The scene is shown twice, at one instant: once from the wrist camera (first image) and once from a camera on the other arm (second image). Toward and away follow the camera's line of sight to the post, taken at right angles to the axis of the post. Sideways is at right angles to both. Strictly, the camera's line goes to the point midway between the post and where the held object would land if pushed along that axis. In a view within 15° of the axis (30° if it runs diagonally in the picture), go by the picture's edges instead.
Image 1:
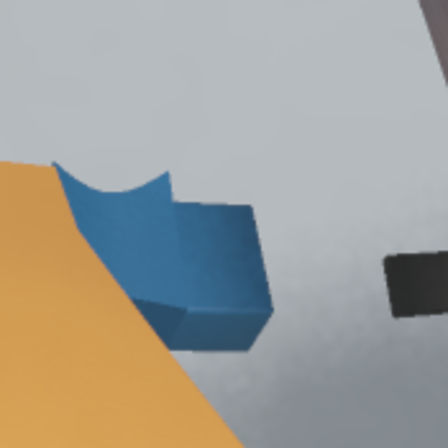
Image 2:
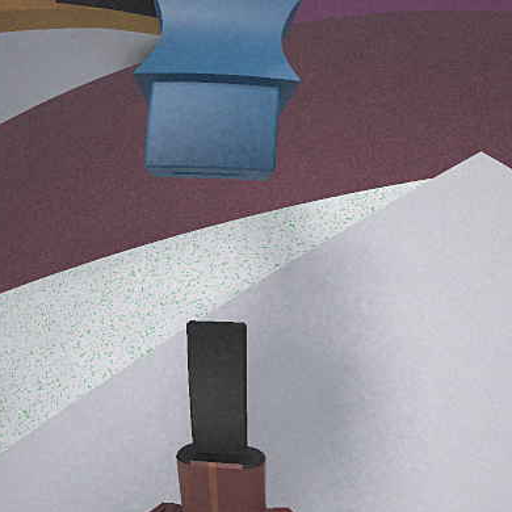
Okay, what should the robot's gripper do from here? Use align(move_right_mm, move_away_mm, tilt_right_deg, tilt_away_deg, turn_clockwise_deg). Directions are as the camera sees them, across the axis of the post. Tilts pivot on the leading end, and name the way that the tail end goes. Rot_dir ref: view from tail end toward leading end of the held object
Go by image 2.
align(1.3, 5.3, -1, 1, 14)
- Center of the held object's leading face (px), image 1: [251, 277]
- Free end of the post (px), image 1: [388, 286]
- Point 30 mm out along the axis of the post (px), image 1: [190, 291]
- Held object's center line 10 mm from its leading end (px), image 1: [179, 275]
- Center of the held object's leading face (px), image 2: [209, 173]
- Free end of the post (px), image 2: [216, 321]
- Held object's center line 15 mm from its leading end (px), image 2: [217, 80]
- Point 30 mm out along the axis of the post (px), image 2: [219, 138]
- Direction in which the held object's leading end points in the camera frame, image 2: [-0.05, 0.98, 0.18]
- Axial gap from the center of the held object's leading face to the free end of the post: 23 mm
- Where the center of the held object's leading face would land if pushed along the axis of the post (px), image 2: [207, 328]
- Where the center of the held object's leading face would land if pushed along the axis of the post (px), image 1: [405, 272]

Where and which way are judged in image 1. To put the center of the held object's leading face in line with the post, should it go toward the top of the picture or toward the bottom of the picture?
Down

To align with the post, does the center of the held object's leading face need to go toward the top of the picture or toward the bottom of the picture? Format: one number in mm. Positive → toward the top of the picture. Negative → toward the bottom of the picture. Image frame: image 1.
-2
